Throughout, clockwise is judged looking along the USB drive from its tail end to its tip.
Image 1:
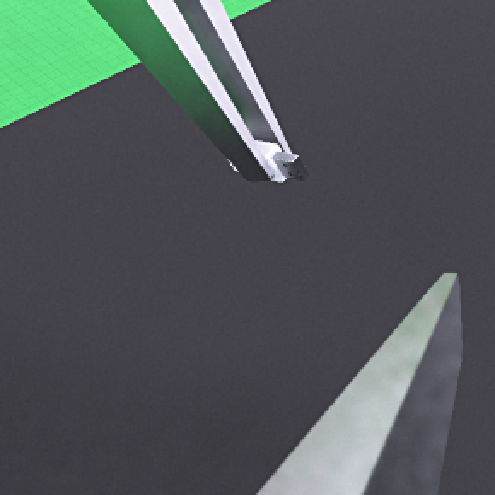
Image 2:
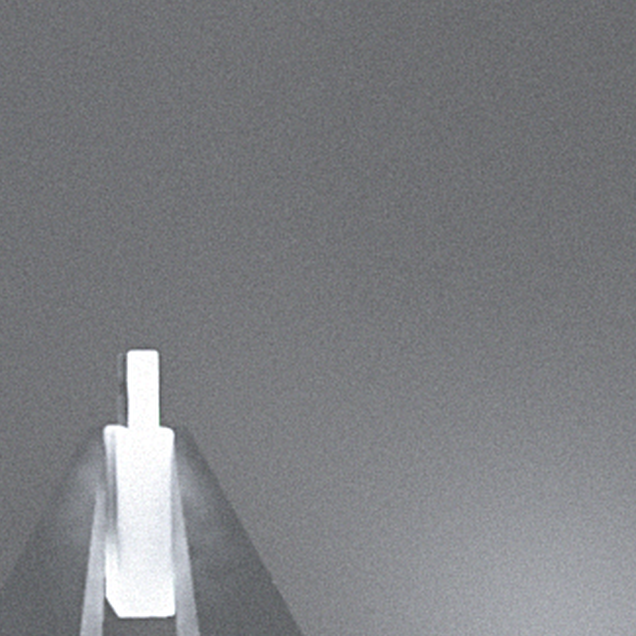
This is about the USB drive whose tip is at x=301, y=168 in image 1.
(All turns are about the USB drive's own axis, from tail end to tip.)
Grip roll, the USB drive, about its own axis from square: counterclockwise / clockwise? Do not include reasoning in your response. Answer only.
Clockwise
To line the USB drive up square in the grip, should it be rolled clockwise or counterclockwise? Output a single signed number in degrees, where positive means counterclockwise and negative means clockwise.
9
